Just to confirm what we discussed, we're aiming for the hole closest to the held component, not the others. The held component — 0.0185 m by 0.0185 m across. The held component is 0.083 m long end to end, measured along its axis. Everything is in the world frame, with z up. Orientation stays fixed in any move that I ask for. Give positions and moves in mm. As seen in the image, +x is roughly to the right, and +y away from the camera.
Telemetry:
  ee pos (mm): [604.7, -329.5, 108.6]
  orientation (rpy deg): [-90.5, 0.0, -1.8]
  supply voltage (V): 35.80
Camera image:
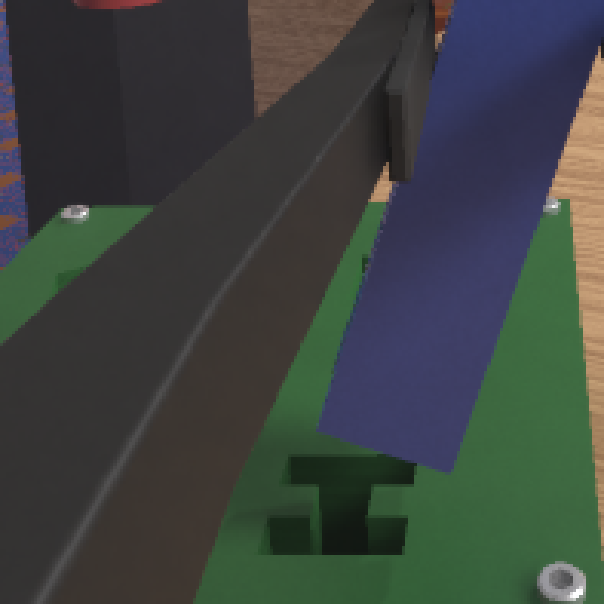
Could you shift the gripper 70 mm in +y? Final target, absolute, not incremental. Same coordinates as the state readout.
[604.7, -259.5, 108.6]
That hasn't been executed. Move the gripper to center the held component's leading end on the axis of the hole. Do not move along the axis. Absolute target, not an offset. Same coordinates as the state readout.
[597.1, -329.7, 108.6]
